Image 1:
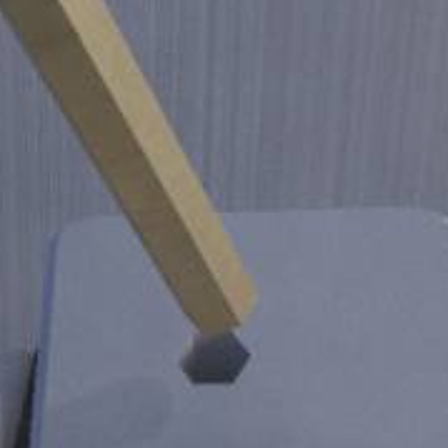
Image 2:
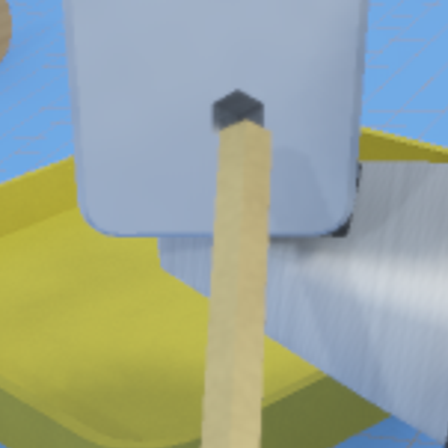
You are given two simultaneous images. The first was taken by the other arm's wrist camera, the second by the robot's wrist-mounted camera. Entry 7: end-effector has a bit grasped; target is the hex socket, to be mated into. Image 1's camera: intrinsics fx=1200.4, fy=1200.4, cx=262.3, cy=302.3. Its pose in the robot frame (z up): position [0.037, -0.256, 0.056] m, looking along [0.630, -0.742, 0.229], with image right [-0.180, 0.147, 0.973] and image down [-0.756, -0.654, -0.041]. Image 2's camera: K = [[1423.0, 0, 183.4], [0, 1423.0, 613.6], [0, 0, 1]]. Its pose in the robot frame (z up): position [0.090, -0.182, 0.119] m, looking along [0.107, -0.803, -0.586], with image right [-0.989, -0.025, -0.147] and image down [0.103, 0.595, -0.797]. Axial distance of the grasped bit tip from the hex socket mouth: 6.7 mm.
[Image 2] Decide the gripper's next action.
Swing the bit's tail end 3° to the right and 20° toward the viewer, pivoting on its leading end. Shift the bit 0.001 m to the left and 0.001 m away from the viewer. Then slide it straight in.
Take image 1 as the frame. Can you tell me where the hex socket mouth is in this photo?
x=212, y=357
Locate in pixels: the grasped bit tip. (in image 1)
x=224, y=309
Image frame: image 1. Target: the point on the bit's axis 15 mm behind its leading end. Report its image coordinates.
x=143, y=166
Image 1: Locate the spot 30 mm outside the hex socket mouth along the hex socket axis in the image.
x=201, y=52
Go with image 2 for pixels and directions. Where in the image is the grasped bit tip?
x=245, y=139
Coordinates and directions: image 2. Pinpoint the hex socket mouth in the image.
x=237, y=118
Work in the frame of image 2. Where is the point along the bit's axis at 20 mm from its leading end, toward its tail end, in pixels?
x=237, y=302
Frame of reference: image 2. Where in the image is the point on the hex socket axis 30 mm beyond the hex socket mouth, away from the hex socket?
x=240, y=272
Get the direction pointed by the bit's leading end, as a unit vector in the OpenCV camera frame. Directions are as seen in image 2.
[0.06, -0.90, 0.43]
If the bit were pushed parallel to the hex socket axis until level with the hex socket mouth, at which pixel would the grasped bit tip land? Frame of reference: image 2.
x=245, y=108
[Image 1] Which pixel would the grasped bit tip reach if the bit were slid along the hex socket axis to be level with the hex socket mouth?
x=225, y=364
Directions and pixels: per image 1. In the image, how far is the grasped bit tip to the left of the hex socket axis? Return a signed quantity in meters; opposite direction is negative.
-0.001
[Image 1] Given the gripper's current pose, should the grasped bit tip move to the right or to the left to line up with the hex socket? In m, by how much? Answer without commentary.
0.001 m left
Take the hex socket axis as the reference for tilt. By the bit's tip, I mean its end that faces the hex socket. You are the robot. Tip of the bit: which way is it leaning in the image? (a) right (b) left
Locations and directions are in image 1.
a
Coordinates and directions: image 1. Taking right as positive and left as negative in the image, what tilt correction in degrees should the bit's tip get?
-20°
